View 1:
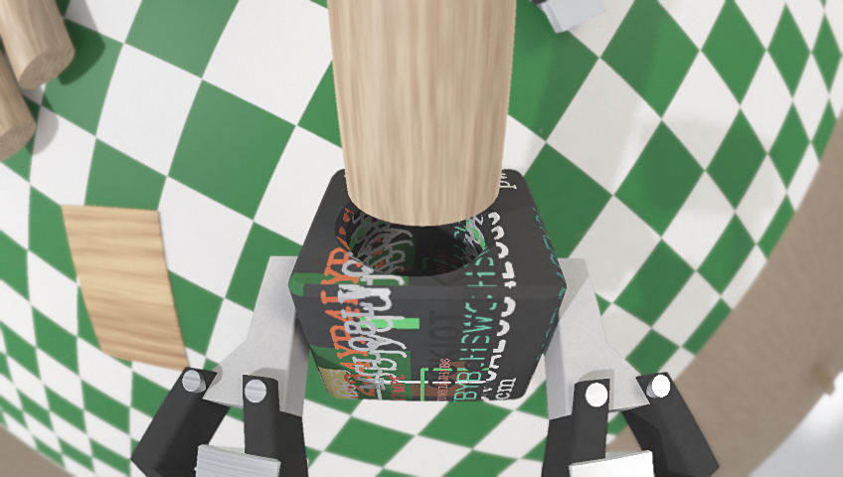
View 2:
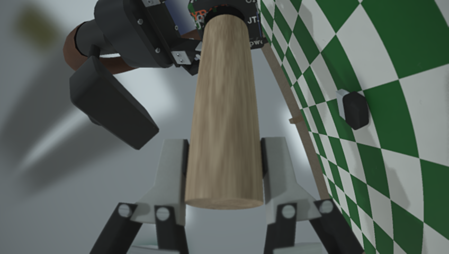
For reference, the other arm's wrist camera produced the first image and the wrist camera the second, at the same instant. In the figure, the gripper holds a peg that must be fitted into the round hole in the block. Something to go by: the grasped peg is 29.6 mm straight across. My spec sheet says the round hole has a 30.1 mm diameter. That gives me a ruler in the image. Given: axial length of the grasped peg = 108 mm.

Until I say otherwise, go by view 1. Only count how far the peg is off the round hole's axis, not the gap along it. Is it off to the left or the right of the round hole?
right
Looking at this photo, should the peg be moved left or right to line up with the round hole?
It should be moved left.
